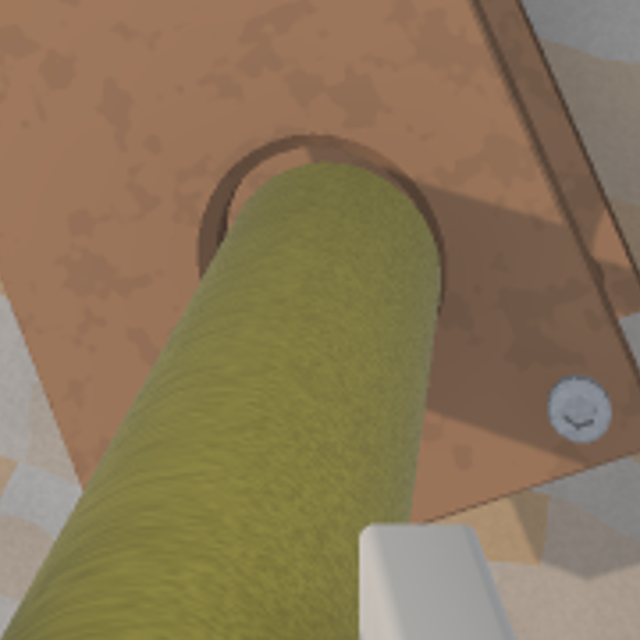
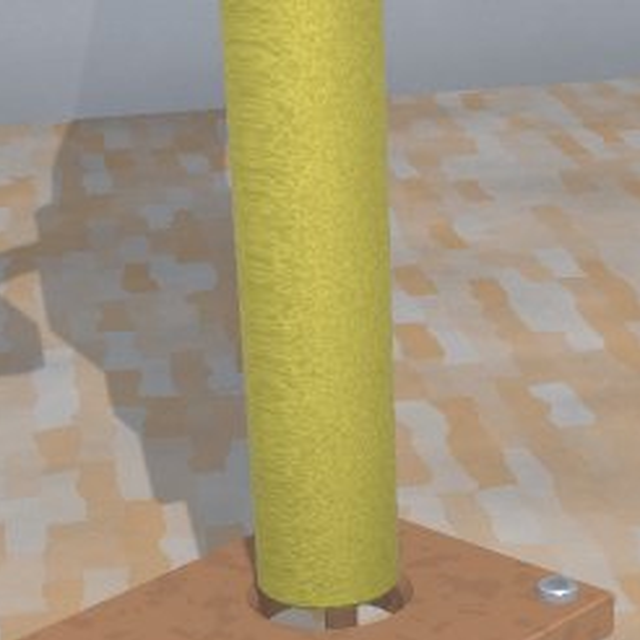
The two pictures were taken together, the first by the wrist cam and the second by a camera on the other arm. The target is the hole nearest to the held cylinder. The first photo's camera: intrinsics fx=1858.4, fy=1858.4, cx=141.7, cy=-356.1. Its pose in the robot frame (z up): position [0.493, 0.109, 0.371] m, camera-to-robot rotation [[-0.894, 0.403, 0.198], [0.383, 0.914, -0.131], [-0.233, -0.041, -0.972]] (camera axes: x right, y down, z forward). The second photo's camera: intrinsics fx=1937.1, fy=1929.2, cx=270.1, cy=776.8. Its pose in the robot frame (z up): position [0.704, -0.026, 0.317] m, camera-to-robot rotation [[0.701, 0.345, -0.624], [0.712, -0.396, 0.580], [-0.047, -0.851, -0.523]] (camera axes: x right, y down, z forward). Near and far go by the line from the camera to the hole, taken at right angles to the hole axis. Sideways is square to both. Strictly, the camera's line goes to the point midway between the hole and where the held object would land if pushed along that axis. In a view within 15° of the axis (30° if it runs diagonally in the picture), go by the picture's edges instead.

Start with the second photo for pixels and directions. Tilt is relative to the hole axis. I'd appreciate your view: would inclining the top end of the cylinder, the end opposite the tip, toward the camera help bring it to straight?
Yes

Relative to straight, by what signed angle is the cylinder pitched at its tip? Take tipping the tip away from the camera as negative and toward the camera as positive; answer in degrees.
+2°

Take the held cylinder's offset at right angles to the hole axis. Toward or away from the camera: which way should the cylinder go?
Toward the camera

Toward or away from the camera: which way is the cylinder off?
Away from the camera

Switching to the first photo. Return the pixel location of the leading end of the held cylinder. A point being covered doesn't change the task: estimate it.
(333, 267)

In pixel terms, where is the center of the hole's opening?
(320, 261)

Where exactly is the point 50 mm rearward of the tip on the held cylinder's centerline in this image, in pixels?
(258, 491)

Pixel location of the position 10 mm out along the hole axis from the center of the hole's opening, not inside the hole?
(304, 293)

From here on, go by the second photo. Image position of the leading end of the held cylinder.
(328, 584)

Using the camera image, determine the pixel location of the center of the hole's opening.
(329, 591)

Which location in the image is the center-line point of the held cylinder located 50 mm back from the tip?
(311, 219)

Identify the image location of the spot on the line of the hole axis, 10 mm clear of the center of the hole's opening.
(327, 524)

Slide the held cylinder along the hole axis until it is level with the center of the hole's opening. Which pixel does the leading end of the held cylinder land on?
(328, 587)

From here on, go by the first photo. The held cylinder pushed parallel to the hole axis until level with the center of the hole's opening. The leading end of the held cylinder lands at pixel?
(333, 266)

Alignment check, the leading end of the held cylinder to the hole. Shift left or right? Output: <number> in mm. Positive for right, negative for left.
-1

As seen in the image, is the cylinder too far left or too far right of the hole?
Too far right
